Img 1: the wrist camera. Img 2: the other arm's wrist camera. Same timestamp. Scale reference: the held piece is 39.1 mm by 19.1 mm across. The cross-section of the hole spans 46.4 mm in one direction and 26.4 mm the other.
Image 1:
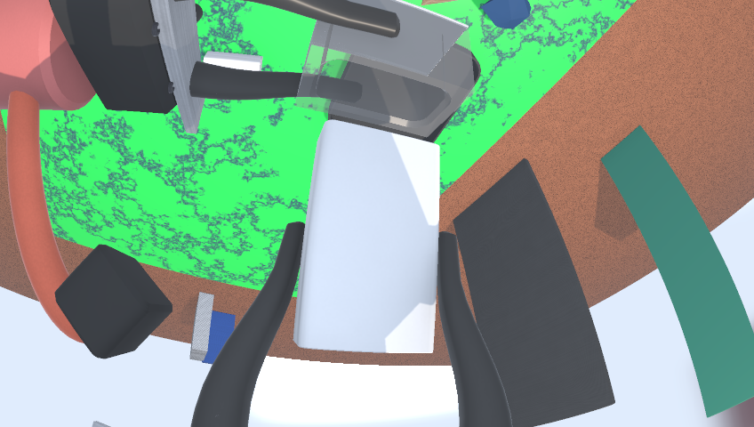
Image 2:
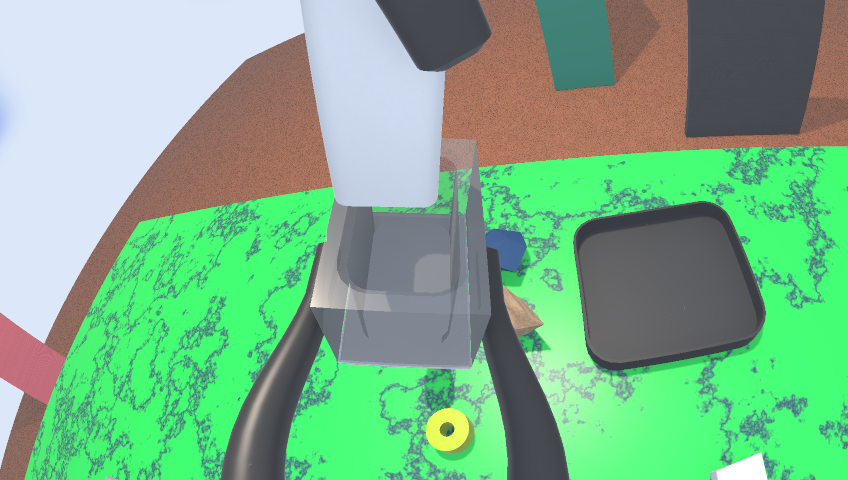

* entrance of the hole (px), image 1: (379, 97)
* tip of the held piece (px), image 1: (377, 143)
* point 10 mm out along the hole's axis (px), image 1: (377, 119)
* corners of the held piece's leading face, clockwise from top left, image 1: (326, 117), (443, 145), (418, 165), (315, 144)
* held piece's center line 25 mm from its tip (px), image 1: (372, 215)
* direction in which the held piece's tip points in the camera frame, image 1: [0.07, -0.95, 0.29]
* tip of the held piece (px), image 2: (392, 140)
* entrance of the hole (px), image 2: (407, 207)
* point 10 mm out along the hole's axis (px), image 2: (406, 178)
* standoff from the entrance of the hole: 21.2 mm
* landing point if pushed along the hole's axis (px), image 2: (395, 207)
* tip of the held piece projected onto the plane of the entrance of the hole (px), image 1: (382, 93)

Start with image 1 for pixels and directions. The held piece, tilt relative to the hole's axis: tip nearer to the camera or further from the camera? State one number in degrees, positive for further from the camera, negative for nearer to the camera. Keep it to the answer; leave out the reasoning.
0

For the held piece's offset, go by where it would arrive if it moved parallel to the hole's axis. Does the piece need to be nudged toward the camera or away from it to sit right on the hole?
Away from it

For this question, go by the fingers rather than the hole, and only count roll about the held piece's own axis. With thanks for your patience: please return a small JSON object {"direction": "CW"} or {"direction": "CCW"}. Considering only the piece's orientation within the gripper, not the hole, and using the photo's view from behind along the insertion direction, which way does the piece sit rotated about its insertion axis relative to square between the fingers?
{"direction": "CW"}

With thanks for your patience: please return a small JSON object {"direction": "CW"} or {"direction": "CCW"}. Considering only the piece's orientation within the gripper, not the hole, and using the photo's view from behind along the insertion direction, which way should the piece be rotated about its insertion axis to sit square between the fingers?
{"direction": "CCW"}

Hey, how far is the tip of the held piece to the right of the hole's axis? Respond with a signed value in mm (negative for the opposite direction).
0.8

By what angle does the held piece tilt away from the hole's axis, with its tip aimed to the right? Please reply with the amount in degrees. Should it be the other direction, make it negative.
0
